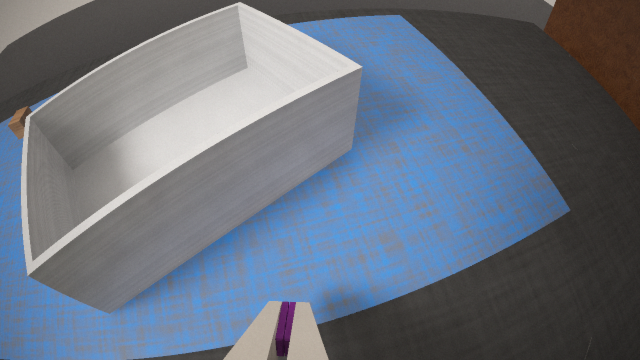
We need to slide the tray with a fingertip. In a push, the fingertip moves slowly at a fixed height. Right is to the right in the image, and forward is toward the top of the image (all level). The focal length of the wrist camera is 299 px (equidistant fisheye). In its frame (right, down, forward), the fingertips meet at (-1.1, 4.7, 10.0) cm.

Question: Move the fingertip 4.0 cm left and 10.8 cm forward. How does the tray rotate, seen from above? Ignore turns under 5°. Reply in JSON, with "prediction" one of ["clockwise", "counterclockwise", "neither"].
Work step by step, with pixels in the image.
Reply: The push goes from (289, 309) to (231, 105).
In the image, it goes mostly up.
The center of mass is at (175, 137).
The push's line passes right of the center of mass.
Pushing up, right of the center of mass, turns it counterclockwise.
Answer: {"prediction": "counterclockwise"}
